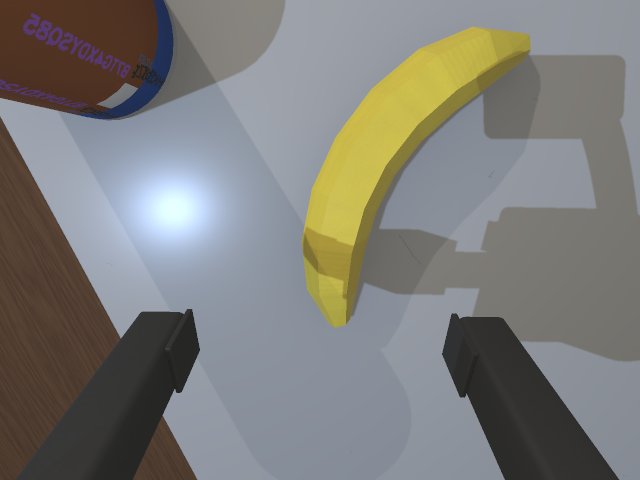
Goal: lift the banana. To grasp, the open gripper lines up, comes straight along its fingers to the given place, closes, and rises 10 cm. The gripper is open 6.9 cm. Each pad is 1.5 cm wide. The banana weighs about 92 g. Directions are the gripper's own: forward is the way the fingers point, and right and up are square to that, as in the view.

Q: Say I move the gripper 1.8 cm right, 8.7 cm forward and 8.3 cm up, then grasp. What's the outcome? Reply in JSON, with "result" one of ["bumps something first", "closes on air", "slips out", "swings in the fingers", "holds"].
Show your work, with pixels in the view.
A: Open fingertips: (283, 17) and (457, 19)
Their height above the table: 3.1 cm
Way in: clear.
Between the pads: nothing. They close 0.5 cm to the side of it.
Answer: {"result": "closes on air"}

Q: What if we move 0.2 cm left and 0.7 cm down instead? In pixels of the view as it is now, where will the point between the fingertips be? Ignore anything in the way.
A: (312, 351)

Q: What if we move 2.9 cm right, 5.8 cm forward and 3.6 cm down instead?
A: (381, 307)
